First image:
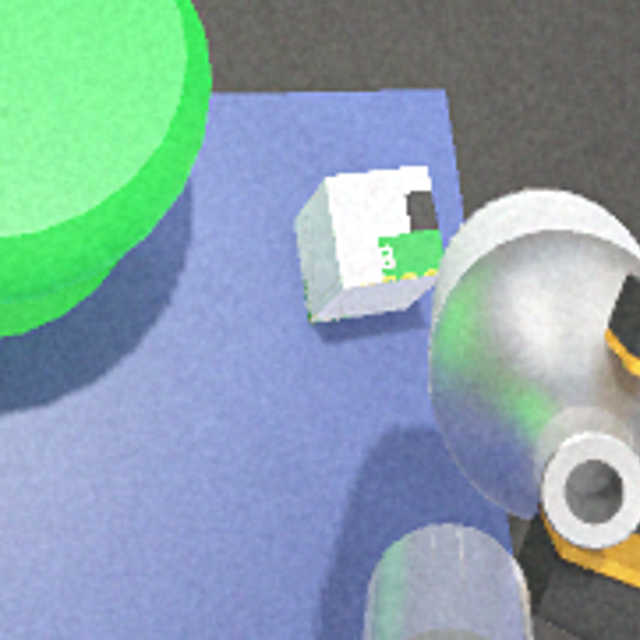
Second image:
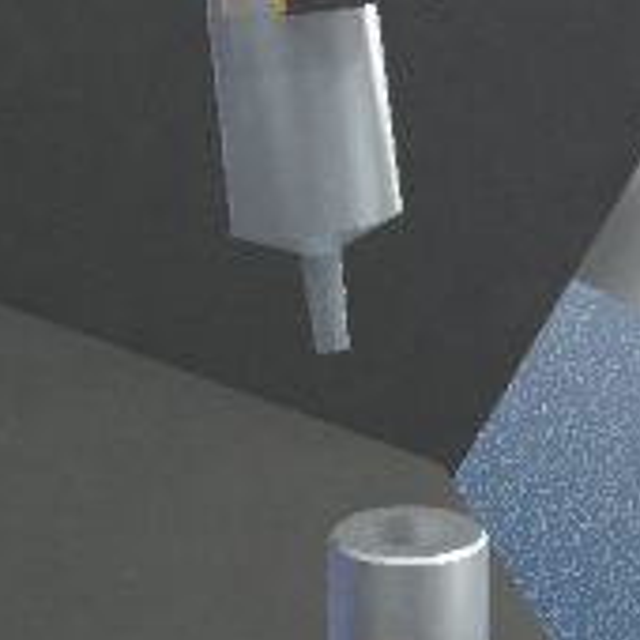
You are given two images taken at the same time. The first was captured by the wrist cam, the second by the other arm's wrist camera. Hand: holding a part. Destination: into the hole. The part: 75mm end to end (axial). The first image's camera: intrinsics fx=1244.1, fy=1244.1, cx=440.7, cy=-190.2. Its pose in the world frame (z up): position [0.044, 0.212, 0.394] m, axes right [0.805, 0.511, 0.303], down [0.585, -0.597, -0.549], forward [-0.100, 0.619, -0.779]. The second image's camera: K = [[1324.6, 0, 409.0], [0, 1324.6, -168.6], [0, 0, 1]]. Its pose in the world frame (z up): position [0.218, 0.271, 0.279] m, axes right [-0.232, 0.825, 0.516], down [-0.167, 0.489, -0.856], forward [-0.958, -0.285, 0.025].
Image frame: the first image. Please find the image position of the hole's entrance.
[594, 492]
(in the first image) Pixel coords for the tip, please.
[447, 536]
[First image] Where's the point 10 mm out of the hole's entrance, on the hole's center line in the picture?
[603, 525]
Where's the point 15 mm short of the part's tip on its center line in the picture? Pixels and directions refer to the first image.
[447, 618]
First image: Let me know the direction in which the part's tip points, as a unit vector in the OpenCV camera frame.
[0.00, 0.01, 1.00]
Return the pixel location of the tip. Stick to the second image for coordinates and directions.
[332, 348]
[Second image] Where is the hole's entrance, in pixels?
[408, 530]
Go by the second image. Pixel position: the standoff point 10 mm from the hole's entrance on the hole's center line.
[408, 411]
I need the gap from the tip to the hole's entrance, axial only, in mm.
12 mm
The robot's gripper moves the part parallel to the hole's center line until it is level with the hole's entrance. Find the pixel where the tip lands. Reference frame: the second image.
[331, 472]
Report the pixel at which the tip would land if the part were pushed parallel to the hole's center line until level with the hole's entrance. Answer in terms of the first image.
[448, 496]
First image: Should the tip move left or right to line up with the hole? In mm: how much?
Right, 19 mm
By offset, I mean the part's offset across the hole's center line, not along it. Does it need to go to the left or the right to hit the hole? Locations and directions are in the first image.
right
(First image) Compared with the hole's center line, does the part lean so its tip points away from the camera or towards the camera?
Towards
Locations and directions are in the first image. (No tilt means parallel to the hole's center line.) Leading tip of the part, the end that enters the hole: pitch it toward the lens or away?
Away
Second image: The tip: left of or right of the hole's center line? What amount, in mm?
Left, 7 mm
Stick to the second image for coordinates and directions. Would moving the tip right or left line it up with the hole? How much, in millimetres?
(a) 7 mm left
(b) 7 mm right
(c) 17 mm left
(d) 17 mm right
b
